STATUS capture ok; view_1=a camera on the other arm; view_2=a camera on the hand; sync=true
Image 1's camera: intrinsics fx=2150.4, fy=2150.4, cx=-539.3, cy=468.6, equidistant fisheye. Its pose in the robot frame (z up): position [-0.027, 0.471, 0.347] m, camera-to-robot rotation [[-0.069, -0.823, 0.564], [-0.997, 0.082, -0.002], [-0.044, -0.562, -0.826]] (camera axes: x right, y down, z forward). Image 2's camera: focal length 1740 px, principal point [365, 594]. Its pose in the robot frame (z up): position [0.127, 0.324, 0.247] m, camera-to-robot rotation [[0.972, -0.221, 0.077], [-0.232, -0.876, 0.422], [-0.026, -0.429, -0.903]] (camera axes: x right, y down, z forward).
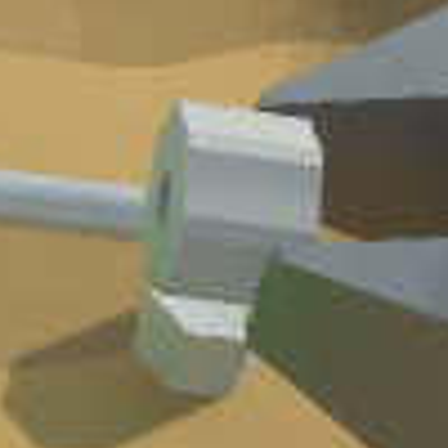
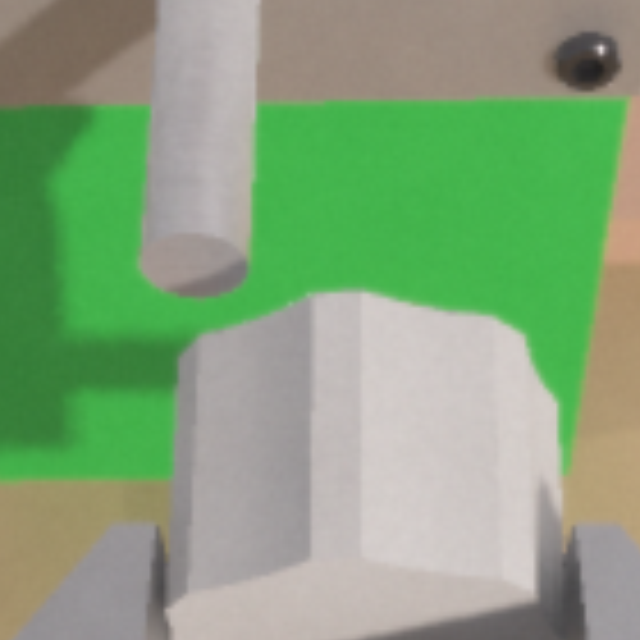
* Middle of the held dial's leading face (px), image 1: [164, 198]
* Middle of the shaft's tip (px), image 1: [139, 215]
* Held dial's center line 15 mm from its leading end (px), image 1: [278, 215]
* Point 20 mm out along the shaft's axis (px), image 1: [301, 236]
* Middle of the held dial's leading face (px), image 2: [362, 397]
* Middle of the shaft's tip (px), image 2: [194, 266]
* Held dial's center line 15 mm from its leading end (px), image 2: [361, 613]
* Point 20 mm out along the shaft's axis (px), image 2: [178, 559]
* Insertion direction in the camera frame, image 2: [0.00, -0.90, 0.43]
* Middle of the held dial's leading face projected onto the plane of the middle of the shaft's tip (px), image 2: [362, 333]
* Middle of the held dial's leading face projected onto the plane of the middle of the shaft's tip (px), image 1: [125, 193]
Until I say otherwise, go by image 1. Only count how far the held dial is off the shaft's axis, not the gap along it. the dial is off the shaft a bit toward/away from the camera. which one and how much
away, 12.3 mm
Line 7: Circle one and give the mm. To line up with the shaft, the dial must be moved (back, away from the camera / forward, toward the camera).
Forward, toward the camera, 12.3 mm
